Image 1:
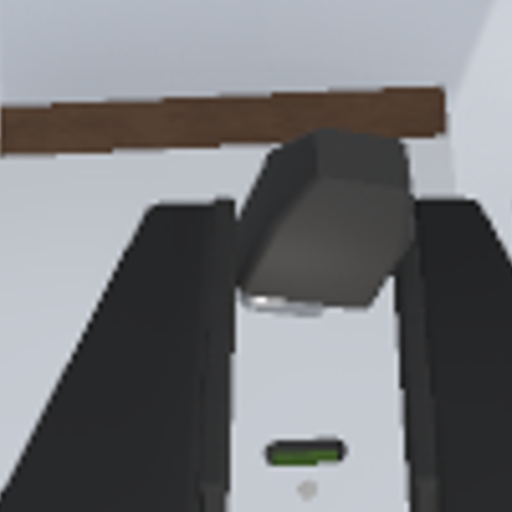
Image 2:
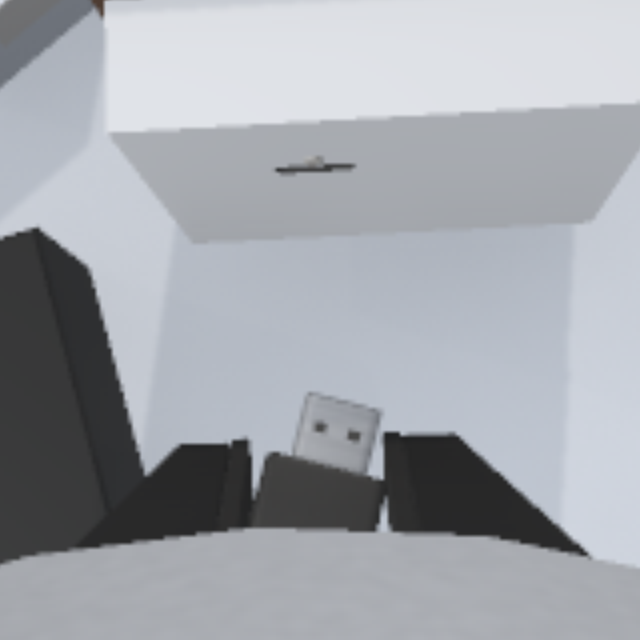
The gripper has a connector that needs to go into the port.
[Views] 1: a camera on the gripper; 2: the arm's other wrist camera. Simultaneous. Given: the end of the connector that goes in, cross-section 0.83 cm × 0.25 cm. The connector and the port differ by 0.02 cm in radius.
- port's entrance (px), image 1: [305, 452]
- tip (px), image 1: [280, 304]
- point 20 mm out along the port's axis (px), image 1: [302, 368]
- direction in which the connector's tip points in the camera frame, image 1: [-0.30, 0.50, 0.81]
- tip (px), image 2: [344, 401]
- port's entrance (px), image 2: [315, 168]
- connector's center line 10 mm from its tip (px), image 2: [321, 494]
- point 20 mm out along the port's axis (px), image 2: [324, 357]
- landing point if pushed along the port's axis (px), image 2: [334, 178]
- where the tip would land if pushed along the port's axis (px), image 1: [286, 411]

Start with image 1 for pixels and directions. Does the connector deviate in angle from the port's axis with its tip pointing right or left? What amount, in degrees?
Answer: 17.1 degrees left

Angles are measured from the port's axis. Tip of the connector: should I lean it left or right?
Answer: Right.

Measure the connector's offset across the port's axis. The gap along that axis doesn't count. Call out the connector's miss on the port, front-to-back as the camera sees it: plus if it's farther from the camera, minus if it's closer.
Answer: +5 mm

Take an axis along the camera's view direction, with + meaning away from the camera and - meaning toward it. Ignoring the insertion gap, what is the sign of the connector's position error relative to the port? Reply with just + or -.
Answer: +

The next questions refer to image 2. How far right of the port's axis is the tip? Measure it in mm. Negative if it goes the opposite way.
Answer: +2

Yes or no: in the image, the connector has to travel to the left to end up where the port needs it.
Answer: Yes
